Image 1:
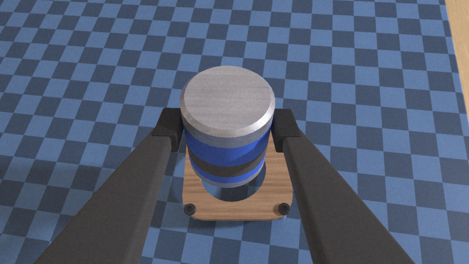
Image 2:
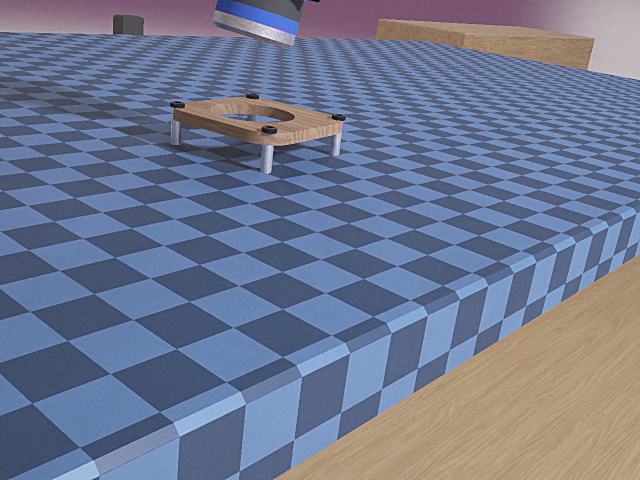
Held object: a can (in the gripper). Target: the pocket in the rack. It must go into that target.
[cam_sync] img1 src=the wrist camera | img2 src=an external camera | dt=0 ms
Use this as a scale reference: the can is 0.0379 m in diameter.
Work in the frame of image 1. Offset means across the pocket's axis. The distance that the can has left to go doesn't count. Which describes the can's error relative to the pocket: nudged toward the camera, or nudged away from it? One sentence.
It's nudged toward the camera.
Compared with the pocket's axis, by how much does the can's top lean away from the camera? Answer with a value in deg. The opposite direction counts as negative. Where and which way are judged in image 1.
9
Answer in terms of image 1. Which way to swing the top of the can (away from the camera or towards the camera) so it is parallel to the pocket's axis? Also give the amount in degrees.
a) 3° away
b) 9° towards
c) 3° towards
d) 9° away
b
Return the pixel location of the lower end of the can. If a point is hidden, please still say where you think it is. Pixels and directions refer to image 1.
[227, 155]
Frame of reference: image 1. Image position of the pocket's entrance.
[232, 168]
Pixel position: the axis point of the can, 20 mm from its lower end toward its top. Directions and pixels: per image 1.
[227, 132]
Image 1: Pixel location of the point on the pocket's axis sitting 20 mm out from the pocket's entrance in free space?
[229, 156]
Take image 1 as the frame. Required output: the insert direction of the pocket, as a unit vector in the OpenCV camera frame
[0.07, 0.43, 0.90]
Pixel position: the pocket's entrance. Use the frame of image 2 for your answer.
[251, 112]
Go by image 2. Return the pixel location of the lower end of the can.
[251, 37]
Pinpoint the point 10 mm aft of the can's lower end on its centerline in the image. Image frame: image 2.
[257, 15]
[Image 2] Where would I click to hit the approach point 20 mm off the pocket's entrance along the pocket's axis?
[255, 70]
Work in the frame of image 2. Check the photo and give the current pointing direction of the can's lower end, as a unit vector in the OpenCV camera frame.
[-0.29, 0.93, 0.24]
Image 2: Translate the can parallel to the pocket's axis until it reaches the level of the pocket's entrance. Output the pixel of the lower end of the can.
[245, 113]
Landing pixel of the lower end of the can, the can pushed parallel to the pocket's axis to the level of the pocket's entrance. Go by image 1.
[232, 176]
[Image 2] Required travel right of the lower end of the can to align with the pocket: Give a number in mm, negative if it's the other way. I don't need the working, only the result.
3.0
